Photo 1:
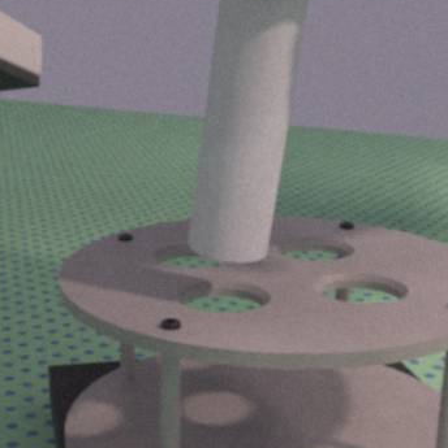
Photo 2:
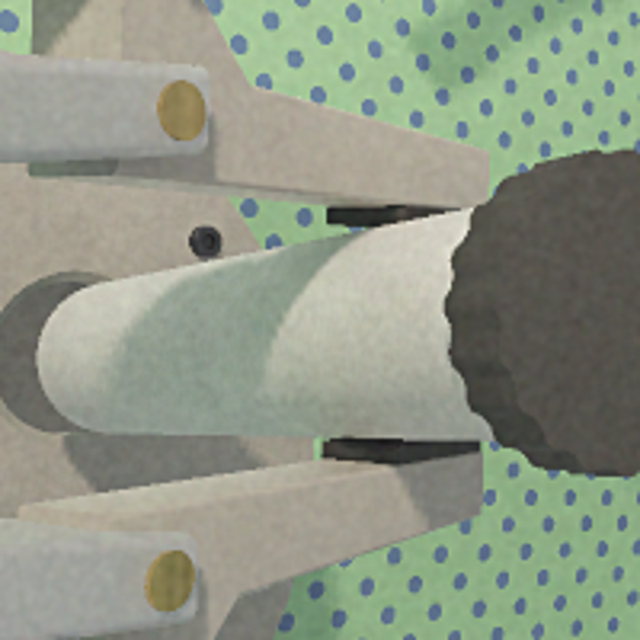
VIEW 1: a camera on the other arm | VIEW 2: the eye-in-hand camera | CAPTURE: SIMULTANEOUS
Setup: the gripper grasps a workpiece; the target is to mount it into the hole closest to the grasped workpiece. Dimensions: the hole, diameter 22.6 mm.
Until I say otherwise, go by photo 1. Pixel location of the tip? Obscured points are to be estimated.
(226, 250)
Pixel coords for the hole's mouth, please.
(222, 296)
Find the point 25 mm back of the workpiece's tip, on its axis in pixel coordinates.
(240, 159)
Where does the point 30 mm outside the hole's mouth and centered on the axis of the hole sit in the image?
(225, 188)
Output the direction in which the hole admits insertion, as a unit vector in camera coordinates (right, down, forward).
[0.01, 0.95, 0.32]
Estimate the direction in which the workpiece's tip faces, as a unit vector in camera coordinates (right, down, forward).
[-0.10, 0.92, 0.39]
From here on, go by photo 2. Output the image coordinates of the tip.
(112, 357)
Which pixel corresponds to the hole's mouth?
(75, 358)
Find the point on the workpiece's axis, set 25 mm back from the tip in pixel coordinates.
(184, 351)
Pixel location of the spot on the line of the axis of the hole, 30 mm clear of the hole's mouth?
(174, 372)
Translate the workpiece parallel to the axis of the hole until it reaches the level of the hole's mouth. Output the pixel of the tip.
(71, 352)
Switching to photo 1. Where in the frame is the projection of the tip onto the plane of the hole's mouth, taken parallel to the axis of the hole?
(225, 297)
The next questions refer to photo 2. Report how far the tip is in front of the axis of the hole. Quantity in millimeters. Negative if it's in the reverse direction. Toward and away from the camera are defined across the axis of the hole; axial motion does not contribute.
1
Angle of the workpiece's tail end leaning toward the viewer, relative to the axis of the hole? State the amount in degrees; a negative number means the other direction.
6
